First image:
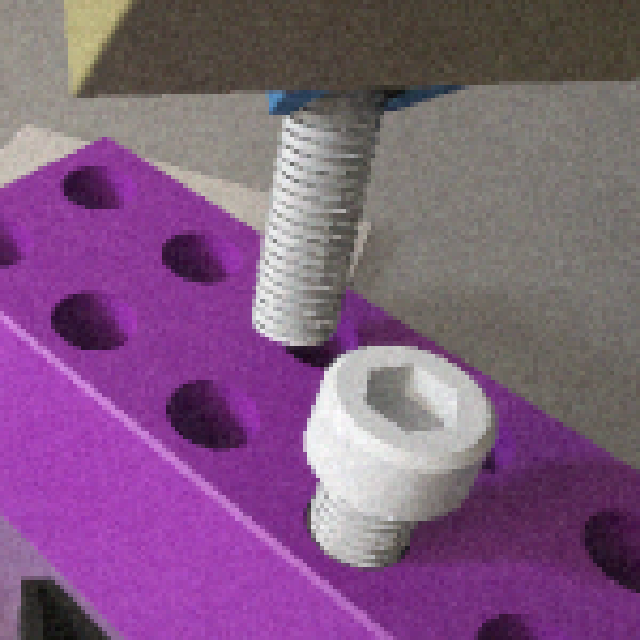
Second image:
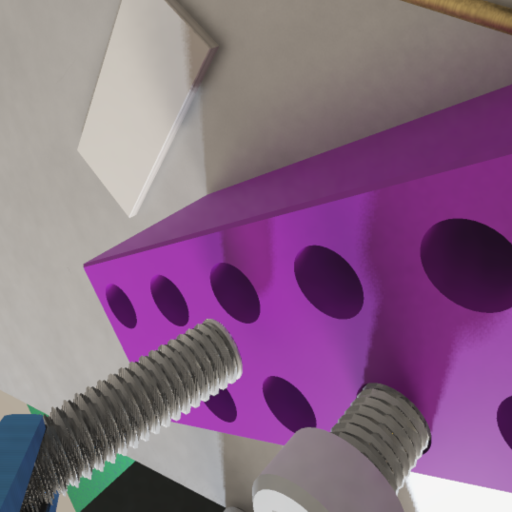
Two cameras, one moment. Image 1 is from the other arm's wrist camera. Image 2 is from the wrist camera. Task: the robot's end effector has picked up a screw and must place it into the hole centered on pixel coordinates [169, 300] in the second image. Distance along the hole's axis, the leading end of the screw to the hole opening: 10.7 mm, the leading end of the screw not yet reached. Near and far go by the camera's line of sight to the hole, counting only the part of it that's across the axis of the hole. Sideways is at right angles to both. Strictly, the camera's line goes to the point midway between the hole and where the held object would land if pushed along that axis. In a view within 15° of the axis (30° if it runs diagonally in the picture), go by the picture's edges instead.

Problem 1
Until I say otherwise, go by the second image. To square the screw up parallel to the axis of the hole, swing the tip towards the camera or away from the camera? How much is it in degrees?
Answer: away, 6.0 degrees
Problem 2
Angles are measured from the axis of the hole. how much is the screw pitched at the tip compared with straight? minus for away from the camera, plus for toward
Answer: +6.0°
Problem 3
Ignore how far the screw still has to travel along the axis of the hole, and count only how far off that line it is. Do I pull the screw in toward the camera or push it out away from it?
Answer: Push it out away from the camera, 32 mm.
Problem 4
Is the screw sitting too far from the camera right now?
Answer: No
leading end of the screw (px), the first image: [293, 323]
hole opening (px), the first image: [201, 256]
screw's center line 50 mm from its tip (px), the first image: [330, 126]
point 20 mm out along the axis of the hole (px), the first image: [212, 196]
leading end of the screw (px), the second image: [223, 347]
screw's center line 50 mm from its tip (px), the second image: [63, 446]
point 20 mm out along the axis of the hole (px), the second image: [124, 331]
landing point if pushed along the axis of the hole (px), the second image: [247, 327]
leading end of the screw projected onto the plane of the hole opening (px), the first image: [284, 355]
